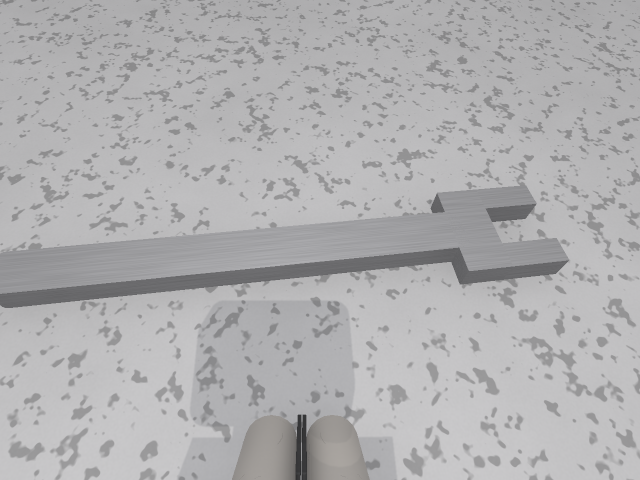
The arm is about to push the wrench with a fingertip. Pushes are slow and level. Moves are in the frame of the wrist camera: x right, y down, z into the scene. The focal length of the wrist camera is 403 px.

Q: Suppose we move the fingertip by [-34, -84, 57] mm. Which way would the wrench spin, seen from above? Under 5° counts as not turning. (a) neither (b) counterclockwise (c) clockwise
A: c

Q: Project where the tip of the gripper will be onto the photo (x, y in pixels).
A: [222, 159]

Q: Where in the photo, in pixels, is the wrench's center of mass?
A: [313, 249]

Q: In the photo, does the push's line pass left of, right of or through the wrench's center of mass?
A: Left of it

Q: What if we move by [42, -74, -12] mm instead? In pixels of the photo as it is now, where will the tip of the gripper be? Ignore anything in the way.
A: [482, 142]

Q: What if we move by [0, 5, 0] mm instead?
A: [301, 462]

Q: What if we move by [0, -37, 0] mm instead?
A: [301, 299]
